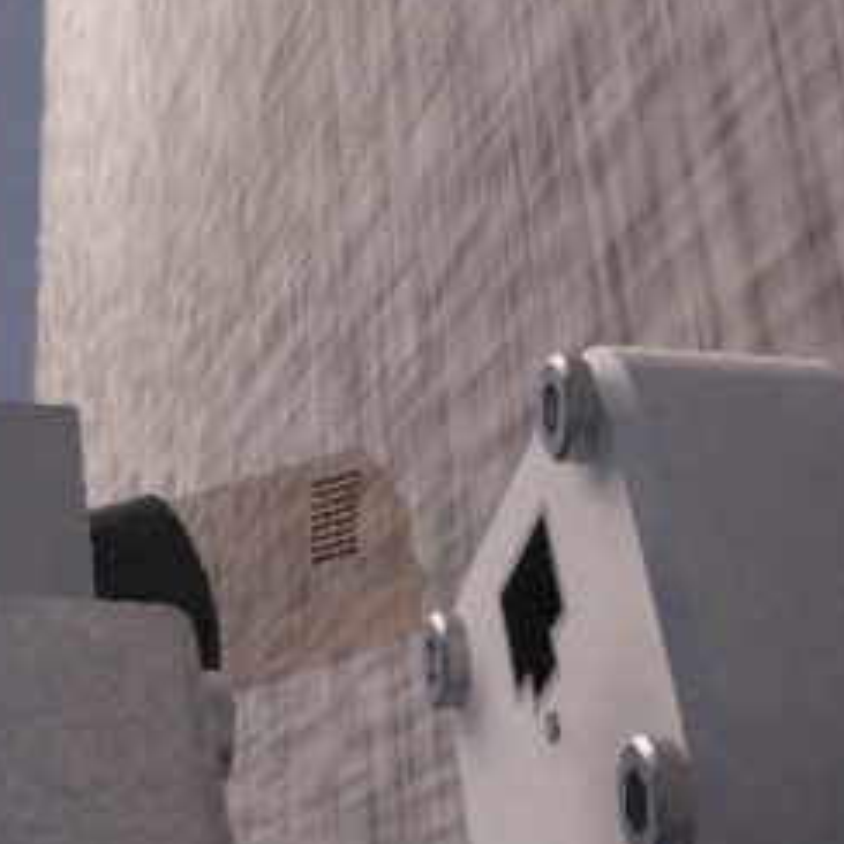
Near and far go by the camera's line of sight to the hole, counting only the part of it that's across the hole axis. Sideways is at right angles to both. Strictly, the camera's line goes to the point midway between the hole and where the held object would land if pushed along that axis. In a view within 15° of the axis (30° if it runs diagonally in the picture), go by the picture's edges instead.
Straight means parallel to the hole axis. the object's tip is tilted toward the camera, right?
no
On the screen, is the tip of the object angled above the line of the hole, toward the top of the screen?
Yes
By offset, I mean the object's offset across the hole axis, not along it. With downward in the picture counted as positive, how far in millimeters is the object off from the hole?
-3 mm
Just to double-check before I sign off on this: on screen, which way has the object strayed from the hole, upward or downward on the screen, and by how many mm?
Upward, 3 mm
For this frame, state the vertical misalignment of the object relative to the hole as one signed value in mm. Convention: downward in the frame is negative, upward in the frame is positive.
+3 mm
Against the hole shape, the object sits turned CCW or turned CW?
CCW
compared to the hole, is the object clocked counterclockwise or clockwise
counterclockwise
